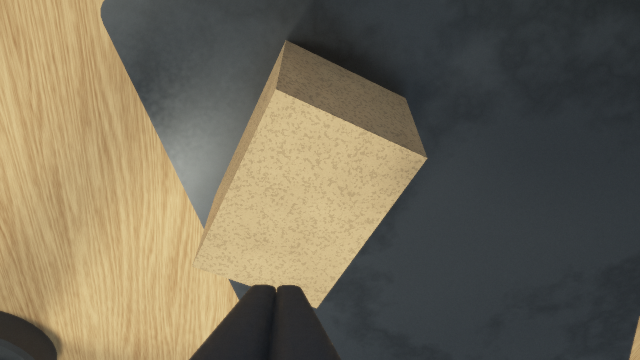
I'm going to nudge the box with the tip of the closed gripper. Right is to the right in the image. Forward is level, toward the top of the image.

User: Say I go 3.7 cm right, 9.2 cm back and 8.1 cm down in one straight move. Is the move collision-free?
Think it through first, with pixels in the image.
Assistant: Path of the gripper's tip: (276, 295) to (367, 296)
Height above the table: 13.5 cm to 5.4 cm
Nothing is in the way.
Answer: Yes
